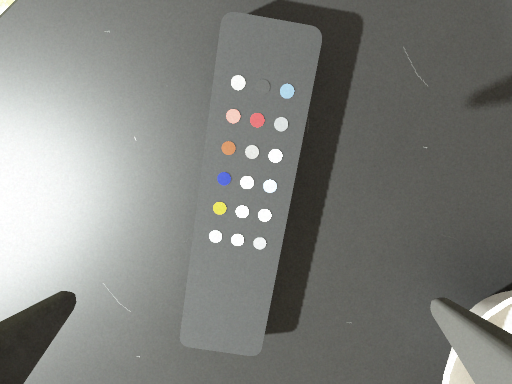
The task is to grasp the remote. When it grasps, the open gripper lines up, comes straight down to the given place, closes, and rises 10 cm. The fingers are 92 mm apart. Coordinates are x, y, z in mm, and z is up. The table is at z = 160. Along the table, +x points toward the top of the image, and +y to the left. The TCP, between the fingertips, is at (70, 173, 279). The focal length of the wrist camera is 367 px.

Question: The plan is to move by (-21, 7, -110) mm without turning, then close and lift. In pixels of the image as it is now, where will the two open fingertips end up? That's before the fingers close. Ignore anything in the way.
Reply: (161, 229) and (325, 232)

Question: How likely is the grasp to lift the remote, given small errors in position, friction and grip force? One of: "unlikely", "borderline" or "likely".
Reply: likely
